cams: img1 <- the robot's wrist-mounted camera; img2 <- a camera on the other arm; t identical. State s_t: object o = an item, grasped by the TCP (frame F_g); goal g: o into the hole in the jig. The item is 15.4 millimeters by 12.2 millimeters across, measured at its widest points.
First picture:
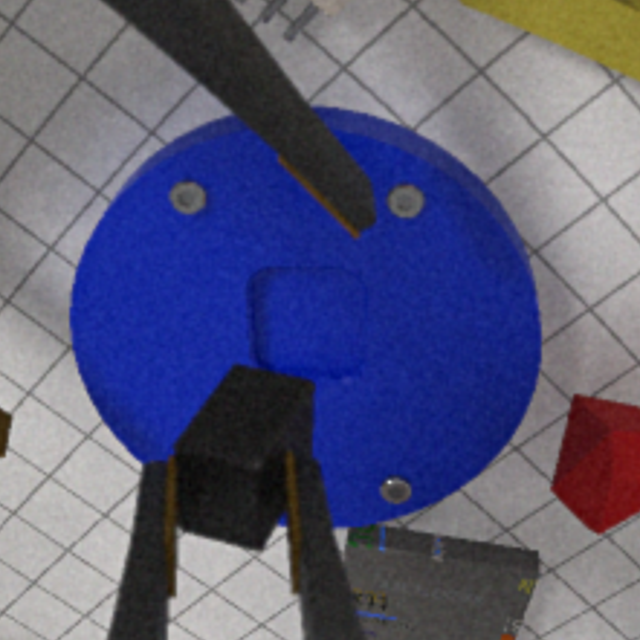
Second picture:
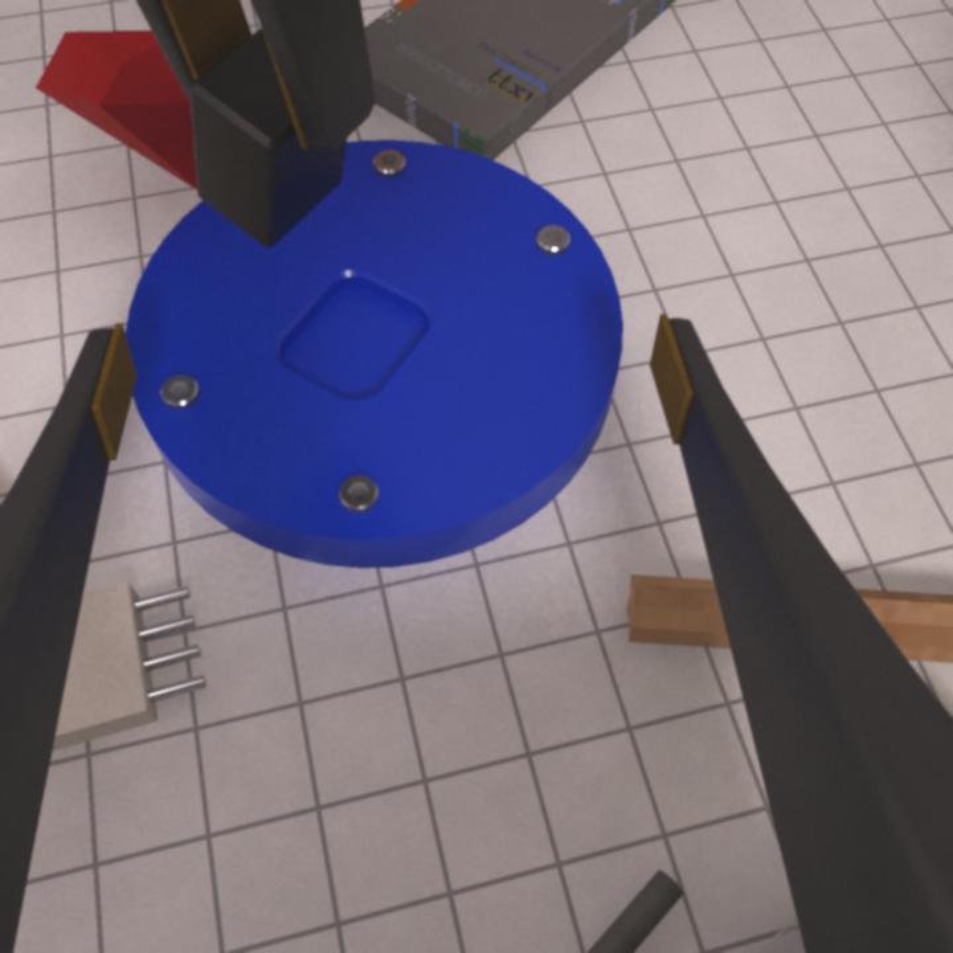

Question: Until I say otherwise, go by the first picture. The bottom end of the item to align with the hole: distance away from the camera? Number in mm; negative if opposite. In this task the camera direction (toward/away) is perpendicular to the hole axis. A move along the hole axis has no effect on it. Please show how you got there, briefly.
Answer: The first picture: leading end at (274, 413), hole at (306, 326)
The second picture: leading end at (270, 189), hole at (354, 332)
Let g be the gap along the axis, d the offset away from the first picture's camera, and s the offset to the right in the first picture
s ≈ -2.2 mm
In the first picture it looks 12.9 mm out along the axis: 0.52 g + 0.85 d + 0.01 s = 12.9
In the second picture it looks -7.8 mm across the axis (right is positive): 0.81 d - 0.59 s = -7.8
Solving: g = 43.2 mm, d = -11.2 mm
Answer: 11.2
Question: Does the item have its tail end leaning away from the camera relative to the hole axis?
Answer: yes
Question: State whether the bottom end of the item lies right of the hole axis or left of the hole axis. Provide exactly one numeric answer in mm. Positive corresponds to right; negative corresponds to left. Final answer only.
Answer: -2.2
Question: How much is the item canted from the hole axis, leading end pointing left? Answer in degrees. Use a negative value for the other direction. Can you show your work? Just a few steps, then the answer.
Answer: Leading end at (274, 413)
20 mm back along its center line: (218, 499)
If it were straight, that would be at (254, 504)
The difference has a component of 36.8 px left
At about 7.85 px/mm, that's 36.8 / 7.85 = 4.7 mm
Its tail end leans asin(4.7 / 20) = 14° that way, so its leading end points right
Answer: -14
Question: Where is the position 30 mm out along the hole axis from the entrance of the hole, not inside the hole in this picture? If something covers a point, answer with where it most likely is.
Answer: (287, 423)
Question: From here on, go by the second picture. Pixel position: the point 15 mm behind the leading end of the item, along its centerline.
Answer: (273, 110)
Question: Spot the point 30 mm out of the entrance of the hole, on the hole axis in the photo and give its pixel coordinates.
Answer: (334, 209)
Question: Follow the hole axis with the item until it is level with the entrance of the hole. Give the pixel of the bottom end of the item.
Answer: (314, 378)
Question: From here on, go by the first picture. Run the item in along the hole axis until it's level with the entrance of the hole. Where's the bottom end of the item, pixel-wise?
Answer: (306, 271)
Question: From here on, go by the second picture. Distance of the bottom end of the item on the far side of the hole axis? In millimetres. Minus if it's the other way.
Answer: -8.0
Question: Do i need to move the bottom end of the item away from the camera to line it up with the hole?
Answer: yes
